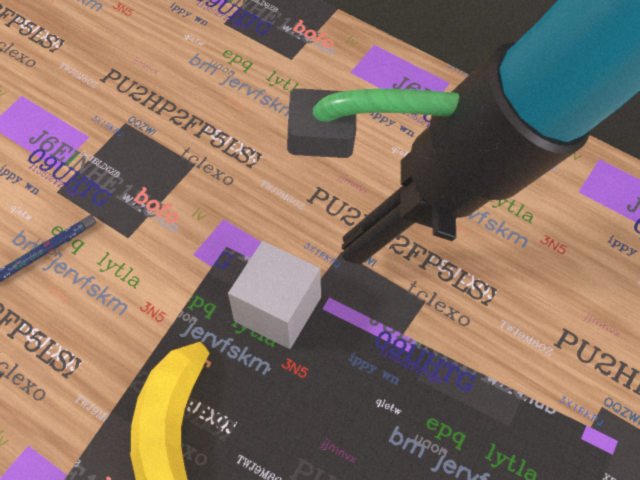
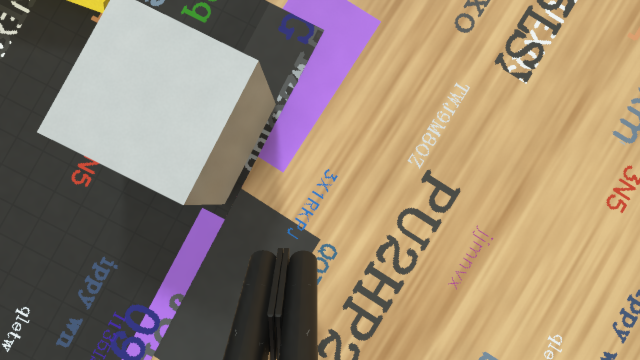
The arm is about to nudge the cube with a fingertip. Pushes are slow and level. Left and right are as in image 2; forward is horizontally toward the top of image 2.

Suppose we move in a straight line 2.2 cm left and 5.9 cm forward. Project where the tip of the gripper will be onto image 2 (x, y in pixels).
(222, 99)

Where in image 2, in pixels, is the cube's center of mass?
(179, 115)

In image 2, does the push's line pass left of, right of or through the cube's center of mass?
Right of it

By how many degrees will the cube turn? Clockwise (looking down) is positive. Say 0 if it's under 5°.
-22
